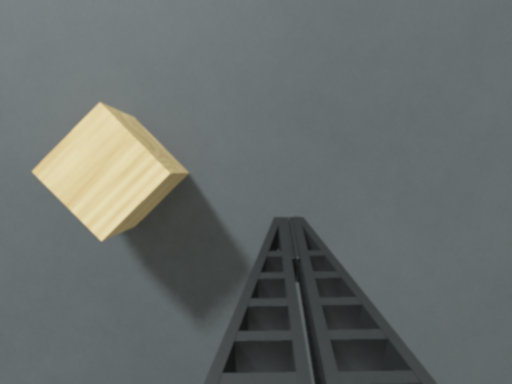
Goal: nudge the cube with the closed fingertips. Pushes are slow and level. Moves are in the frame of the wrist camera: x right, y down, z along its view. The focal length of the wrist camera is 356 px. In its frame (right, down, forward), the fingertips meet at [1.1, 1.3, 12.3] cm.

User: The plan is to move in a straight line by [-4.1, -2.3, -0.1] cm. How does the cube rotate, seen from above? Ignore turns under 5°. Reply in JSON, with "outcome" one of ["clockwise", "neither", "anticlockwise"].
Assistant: {"outcome": "anticlockwise"}

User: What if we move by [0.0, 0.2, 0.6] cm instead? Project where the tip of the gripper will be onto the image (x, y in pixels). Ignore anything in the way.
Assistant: [286, 232]
